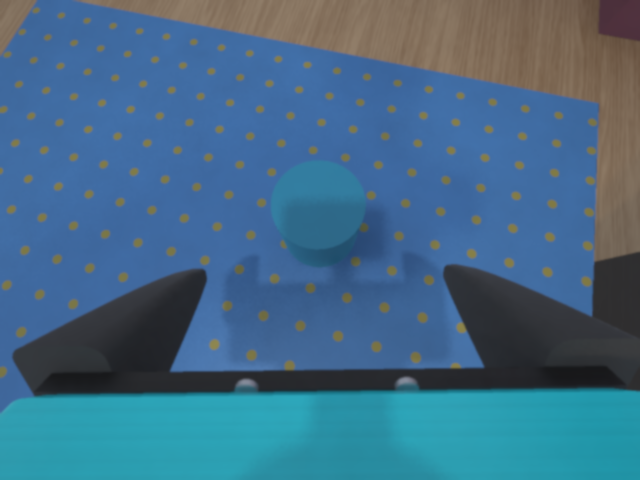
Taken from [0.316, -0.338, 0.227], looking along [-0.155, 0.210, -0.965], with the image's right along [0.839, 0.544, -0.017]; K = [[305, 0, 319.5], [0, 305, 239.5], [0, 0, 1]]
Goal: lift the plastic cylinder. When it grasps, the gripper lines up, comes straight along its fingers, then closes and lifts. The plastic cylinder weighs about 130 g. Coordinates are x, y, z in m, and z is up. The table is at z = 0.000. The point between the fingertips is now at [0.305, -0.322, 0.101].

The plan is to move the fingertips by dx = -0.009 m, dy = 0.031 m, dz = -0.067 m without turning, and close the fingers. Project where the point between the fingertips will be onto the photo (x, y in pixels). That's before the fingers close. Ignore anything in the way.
[339, 241]

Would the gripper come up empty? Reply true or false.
true

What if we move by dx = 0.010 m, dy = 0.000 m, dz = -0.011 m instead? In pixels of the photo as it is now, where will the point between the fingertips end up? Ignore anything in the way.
[342, 288]

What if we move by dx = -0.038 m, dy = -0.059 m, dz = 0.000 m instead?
[163, 345]

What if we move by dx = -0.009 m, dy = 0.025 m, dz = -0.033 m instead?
[335, 235]

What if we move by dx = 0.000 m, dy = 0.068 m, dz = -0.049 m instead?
[383, 194]

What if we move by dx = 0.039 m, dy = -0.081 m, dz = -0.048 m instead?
[302, 467]

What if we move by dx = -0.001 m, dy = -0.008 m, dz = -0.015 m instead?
[312, 291]

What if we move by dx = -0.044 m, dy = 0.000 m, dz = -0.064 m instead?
[267, 251]
